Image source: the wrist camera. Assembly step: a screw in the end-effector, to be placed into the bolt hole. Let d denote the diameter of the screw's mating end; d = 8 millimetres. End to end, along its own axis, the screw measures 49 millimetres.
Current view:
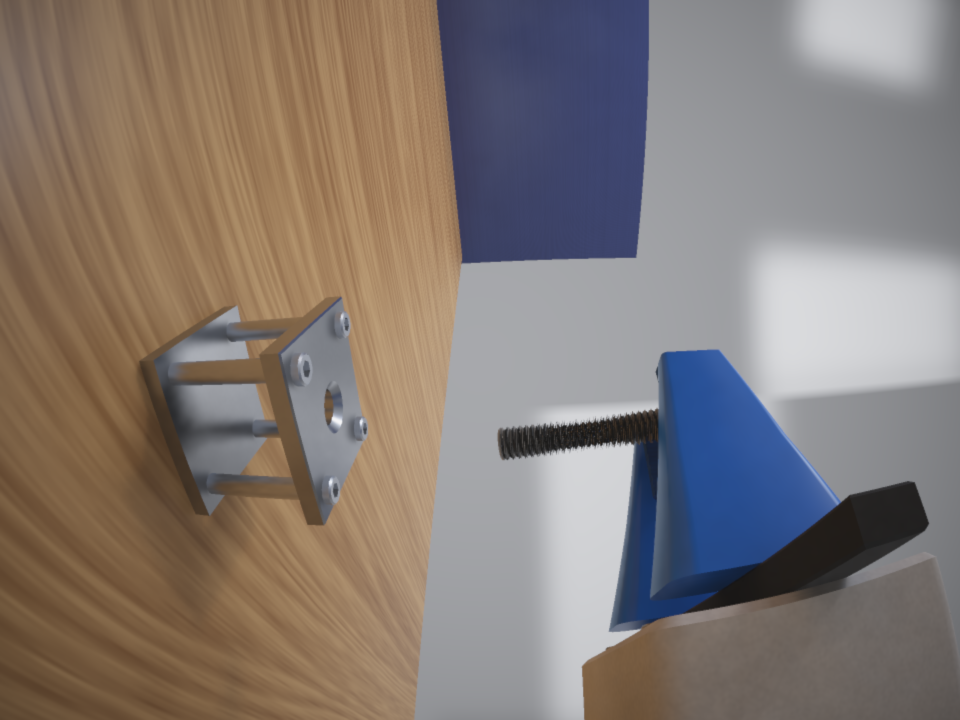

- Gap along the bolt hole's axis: 36.8 mm
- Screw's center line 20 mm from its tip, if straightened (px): [586, 440]
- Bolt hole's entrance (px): [333, 407]
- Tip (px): [500, 444]
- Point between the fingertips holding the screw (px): [673, 393]
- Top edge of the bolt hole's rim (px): [333, 388]
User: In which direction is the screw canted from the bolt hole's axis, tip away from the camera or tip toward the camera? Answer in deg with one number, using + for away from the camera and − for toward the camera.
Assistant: 8
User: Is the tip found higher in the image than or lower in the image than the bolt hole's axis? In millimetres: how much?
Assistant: 9.2 mm lower
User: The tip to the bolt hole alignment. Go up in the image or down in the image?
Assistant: Up
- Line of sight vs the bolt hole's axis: 69°
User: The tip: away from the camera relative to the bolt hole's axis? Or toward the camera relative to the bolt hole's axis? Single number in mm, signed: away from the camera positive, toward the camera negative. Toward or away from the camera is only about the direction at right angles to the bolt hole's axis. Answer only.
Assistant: 9.4
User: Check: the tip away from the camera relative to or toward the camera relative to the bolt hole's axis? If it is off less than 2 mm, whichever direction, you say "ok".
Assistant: Away
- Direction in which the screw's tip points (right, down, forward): [-0.97, 0.13, 0.19]
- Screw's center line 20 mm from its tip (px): [587, 434]
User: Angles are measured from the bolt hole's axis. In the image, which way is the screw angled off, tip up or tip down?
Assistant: Tip down
